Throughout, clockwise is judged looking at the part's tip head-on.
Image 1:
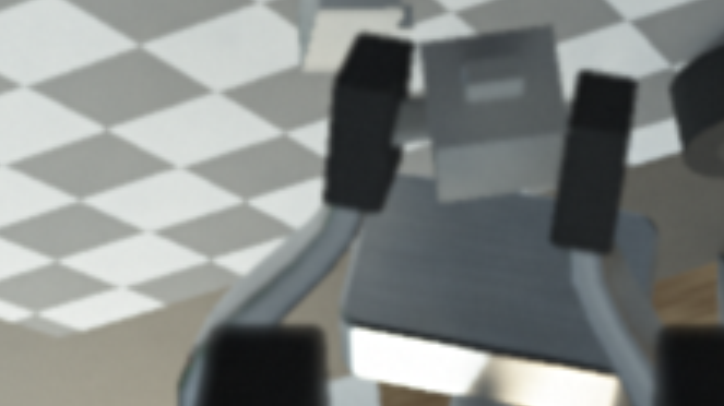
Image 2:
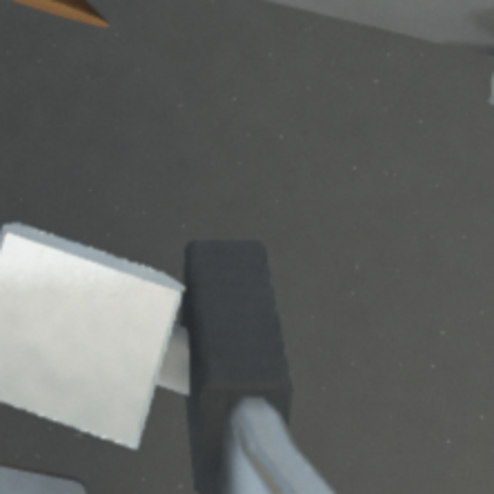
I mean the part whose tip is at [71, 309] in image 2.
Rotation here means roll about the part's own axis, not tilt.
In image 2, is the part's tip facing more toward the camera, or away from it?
Away
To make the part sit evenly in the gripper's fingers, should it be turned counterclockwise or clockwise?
Clockwise
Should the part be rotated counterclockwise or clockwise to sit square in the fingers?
Clockwise
